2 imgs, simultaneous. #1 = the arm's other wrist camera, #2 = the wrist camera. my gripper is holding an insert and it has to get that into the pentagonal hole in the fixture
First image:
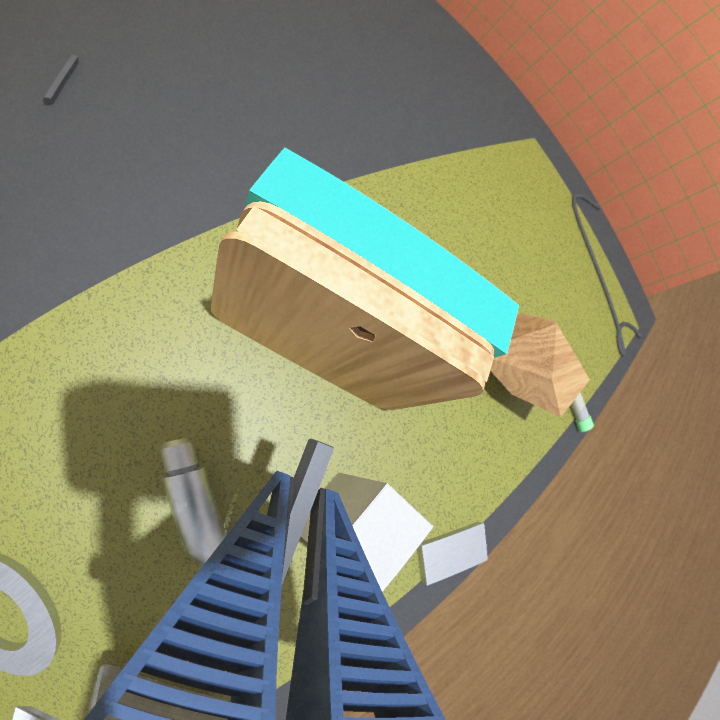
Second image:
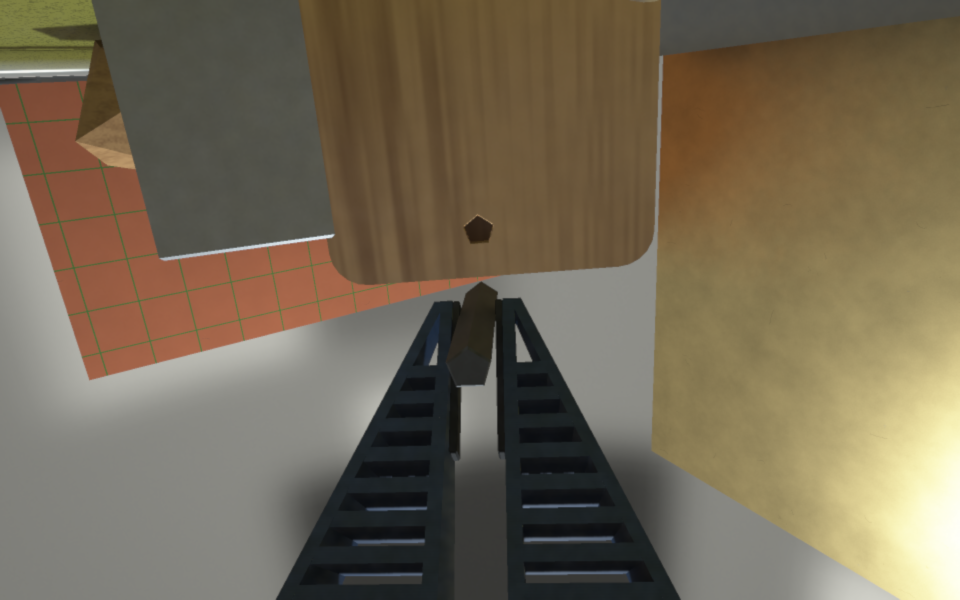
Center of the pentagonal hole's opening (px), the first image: (362, 333)
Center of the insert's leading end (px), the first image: (323, 443)
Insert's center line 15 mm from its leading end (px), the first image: (303, 493)
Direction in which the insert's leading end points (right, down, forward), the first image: [0.34, -0.90, 0.28]
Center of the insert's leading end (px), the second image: (482, 297)
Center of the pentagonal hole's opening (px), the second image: (478, 230)
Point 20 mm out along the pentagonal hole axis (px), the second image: (479, 246)
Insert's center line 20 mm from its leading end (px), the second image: (477, 323)
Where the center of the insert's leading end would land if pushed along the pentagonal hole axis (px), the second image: (479, 256)
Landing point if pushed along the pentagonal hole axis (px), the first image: (374, 327)
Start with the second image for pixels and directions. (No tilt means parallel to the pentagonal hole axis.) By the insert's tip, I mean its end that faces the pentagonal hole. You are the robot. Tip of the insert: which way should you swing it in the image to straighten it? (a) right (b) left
b
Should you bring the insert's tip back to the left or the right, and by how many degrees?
The left, 4.2°
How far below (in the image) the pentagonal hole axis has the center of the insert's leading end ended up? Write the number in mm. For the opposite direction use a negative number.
8.2
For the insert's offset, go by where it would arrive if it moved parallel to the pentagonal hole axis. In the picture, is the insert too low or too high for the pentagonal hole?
It's too low in the picture.
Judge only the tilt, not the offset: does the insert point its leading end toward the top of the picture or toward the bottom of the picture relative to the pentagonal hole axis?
Down
